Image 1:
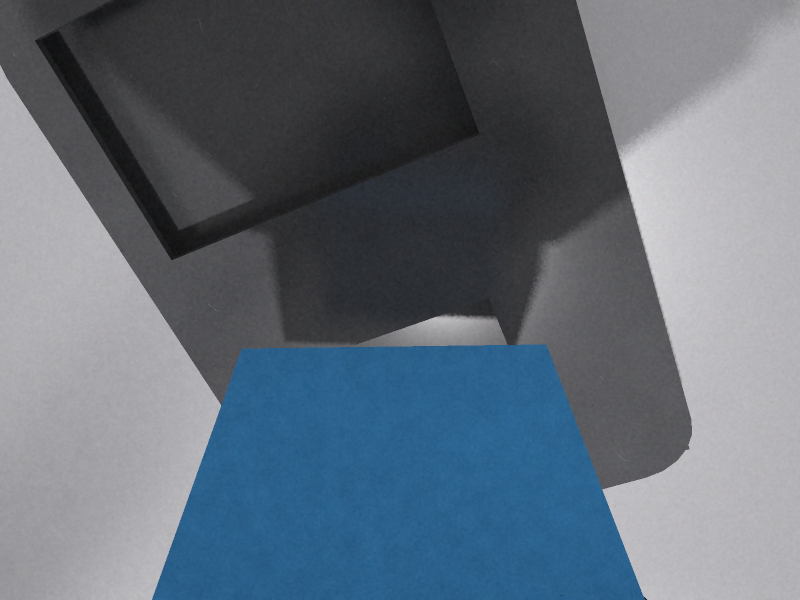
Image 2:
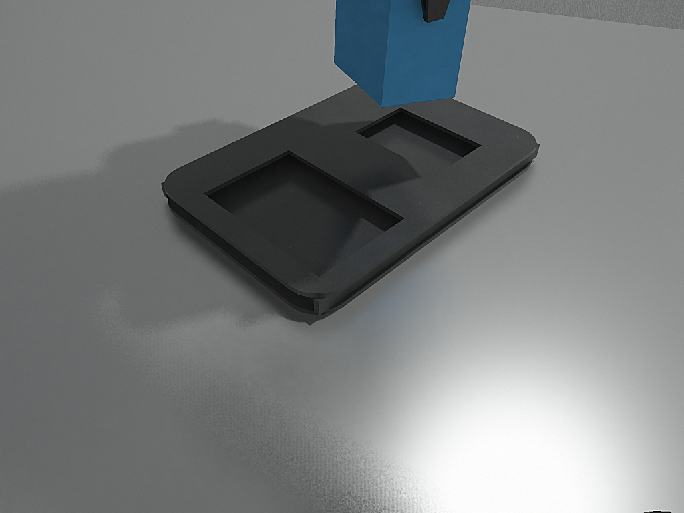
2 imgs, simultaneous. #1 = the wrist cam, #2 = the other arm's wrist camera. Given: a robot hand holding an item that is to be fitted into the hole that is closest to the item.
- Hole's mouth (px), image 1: (411, 393)
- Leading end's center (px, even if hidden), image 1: (395, 422)
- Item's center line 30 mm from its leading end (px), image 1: (397, 554)
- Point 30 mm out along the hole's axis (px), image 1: (407, 474)
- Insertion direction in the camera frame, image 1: [0.05, -0.45, 0.89]
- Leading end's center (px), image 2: (391, 80)
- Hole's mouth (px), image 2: (417, 138)
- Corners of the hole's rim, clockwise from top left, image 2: (354, 131), (400, 107), (481, 145), (436, 174)
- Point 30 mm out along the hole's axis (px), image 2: (423, 85)
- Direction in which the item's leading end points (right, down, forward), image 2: [-0.04, 0.79, 0.61]
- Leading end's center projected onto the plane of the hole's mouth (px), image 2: (386, 147)
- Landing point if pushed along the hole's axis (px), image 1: (403, 329)

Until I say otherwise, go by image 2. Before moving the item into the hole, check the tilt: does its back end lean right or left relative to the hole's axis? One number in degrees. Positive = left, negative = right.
-1

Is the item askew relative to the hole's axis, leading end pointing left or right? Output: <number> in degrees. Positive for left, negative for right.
+1

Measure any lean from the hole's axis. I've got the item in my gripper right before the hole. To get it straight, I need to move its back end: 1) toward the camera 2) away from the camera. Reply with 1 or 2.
1

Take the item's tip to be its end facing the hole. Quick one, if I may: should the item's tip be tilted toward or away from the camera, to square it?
Away

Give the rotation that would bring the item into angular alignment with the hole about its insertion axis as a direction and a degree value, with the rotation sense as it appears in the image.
anticlockwise 23 deg

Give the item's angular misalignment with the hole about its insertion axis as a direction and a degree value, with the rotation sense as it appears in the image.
clockwise 23 deg

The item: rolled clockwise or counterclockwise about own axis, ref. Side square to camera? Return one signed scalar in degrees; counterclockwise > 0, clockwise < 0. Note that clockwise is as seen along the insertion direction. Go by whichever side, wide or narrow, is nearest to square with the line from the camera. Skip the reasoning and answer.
+29

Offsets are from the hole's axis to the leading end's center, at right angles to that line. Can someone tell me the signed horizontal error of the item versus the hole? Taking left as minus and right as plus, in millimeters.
-15.4 mm

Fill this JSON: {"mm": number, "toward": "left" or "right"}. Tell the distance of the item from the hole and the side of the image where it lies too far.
{"mm": 15.4, "toward": "left"}

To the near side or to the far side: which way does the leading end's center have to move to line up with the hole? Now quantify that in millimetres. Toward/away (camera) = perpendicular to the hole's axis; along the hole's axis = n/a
Far side, 11.2 mm

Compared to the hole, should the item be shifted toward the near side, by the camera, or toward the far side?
Toward the far side, 11.2 mm.

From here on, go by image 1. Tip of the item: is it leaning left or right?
Left.

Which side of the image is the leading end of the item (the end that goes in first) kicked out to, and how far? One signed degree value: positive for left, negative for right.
4°
